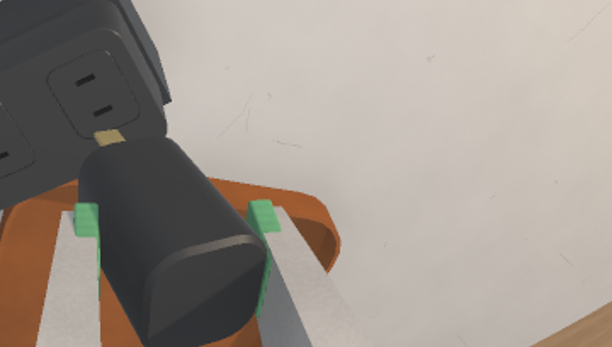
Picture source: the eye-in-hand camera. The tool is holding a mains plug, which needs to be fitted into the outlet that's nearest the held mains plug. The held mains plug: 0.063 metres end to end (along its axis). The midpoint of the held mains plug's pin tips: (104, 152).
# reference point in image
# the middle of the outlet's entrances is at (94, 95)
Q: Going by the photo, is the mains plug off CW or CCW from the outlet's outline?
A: It's off 27° CW.
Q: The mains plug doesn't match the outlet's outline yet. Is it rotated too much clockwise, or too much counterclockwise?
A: It's rotated too much clockwise.
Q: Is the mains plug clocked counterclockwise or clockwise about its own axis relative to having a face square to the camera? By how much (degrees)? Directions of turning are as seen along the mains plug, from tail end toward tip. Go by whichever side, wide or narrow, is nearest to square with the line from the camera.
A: 30° clockwise
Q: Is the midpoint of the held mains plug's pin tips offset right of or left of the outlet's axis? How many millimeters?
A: 2.3 mm right
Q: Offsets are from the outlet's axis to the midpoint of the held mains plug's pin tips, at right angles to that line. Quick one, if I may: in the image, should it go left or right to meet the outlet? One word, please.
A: left
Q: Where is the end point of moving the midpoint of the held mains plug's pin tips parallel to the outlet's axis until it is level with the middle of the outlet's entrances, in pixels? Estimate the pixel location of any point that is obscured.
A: (101, 90)
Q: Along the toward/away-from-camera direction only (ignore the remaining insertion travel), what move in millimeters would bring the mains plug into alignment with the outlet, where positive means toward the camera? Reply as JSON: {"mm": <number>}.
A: {"mm": -1.7}
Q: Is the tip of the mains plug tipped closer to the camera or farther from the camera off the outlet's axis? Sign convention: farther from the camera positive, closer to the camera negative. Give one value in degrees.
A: 2
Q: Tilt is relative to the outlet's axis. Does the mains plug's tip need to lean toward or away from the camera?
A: It needs to lean toward the camera.
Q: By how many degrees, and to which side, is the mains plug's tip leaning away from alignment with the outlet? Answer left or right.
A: 17 degrees, left
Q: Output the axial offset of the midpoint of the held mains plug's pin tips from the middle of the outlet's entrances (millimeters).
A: 36.2
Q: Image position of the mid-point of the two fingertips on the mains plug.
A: (171, 230)
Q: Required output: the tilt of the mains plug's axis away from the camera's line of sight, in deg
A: 36
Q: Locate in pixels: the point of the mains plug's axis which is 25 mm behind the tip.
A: (138, 202)
